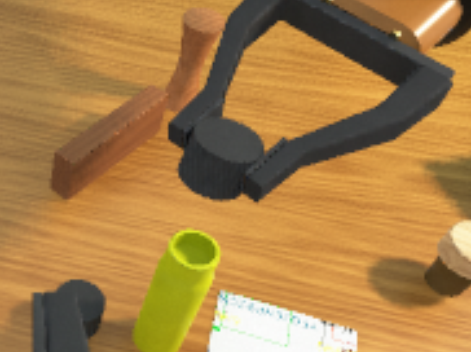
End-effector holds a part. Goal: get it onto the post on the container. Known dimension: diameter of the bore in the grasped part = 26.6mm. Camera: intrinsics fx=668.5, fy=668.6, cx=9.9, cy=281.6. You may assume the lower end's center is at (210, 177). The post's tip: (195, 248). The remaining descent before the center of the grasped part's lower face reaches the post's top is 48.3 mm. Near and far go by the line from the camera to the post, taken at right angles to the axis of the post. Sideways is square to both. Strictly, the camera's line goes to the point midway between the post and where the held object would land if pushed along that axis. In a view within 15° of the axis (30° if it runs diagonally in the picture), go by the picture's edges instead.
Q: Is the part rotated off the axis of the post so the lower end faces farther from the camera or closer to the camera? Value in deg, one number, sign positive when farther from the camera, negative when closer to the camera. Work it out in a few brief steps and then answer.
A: Lower end at (210, 177)
20 mm back along its center line: (228, 141)
If it were straight, that would be at (224, 143)
The difference has a component of 3.5 px farther from the camera
At about 1.55 px/mm, that's 3.5 / 1.55 = 2.3 mm
Its back end leans asin(2.3 / 20) = 7° that way, so its lower end points closer to the camera
So: -7

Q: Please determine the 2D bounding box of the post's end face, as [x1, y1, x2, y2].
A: [170, 229, 219, 268]

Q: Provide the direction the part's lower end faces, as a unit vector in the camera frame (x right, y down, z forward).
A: [-0.14, 0.64, 0.75]

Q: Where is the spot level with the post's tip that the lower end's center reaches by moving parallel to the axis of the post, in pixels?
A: (183, 245)
